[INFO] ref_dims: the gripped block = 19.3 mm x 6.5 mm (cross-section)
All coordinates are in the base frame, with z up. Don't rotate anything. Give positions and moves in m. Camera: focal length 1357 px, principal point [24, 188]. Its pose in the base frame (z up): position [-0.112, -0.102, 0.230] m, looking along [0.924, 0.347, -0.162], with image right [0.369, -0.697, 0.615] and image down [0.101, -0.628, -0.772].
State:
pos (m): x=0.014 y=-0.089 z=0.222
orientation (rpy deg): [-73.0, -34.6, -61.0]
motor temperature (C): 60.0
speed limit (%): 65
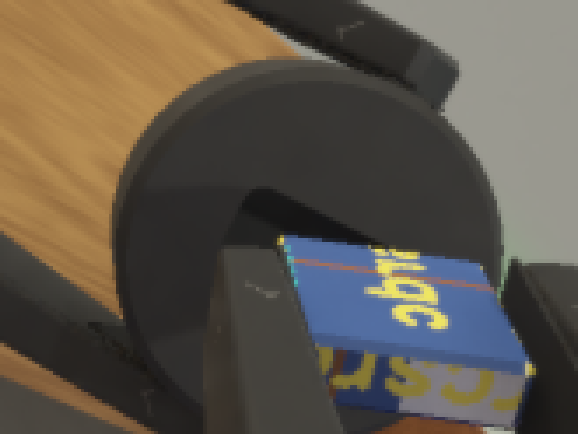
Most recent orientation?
[-73.0, -34.6, -61.0]

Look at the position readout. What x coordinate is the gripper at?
0.014

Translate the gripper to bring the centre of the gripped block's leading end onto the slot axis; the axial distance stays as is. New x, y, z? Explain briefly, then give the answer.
Now at x=0.014 y=-0.089 z=0.222
Move by x=-0.001 y=0.001 z=-0.002
x: 0.014 - 0.001 = 0.013
y: -0.089 + 0.001 = -0.088
z: 0.222 - 0.002 = 0.220
Answer: x=0.013 y=-0.088 z=0.220
